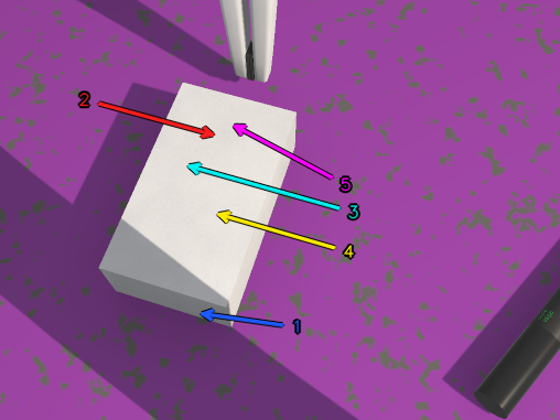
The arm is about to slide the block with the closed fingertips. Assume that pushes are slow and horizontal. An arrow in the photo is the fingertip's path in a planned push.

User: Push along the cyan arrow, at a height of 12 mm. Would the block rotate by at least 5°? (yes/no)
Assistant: yes
